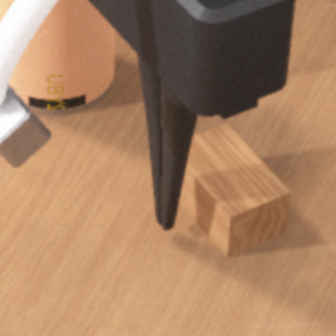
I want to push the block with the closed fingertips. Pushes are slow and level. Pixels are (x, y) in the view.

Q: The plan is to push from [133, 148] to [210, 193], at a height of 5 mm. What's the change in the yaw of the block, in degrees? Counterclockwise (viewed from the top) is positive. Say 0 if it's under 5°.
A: 0
